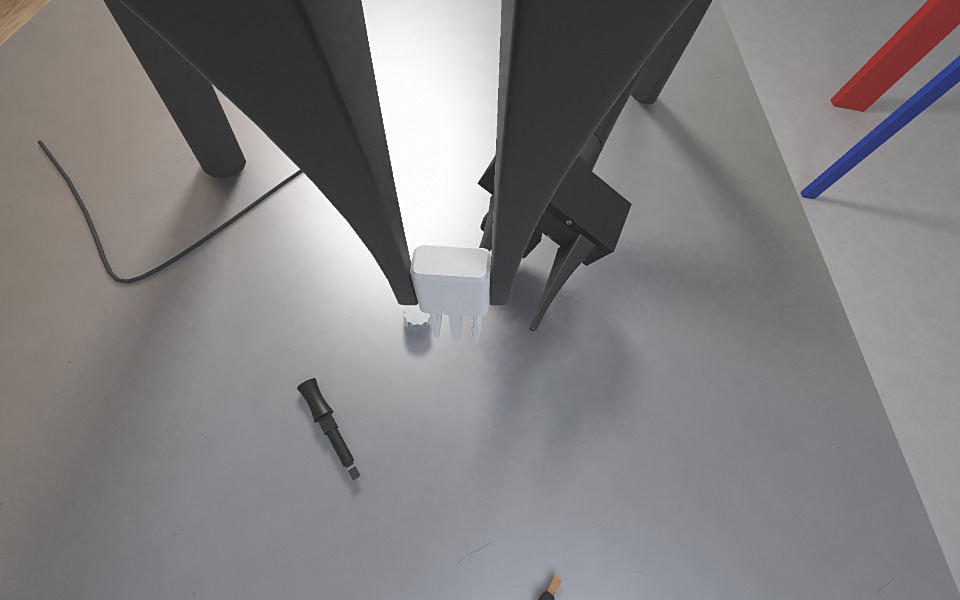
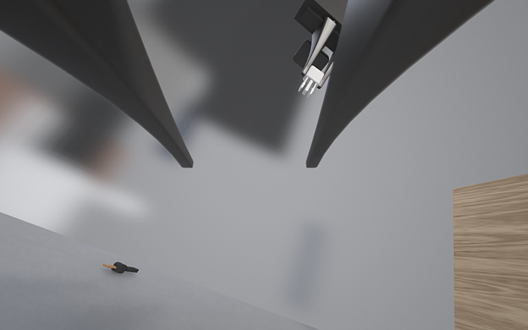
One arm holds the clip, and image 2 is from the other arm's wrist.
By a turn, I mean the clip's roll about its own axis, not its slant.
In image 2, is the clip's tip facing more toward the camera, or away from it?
Toward
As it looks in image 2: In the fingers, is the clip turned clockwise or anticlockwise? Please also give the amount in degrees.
Anticlockwise, 4°
